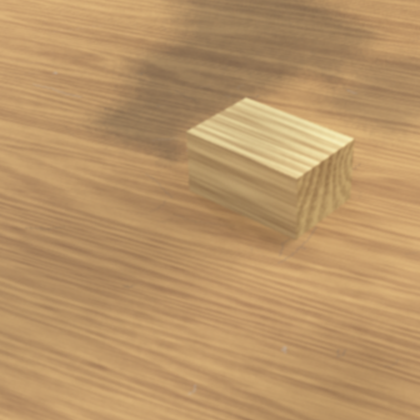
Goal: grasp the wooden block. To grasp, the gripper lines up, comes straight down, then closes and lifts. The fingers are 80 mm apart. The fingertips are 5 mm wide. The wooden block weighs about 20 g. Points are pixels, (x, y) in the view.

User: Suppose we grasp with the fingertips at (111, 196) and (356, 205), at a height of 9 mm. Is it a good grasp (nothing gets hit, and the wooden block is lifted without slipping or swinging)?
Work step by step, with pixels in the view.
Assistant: Way in: clear.
The fingers overlap it by 15 mm from their tips.
They meet a corner or a slope.
That's too steep for friction to hold.
Answer: No.
